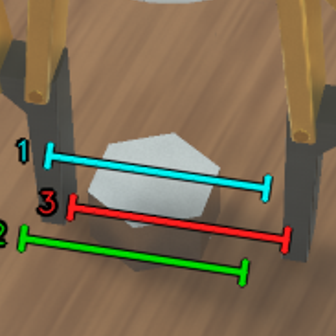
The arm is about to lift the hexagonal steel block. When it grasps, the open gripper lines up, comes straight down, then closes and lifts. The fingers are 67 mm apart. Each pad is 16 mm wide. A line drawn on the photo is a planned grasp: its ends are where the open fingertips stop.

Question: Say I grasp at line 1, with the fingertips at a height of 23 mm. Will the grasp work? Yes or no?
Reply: No
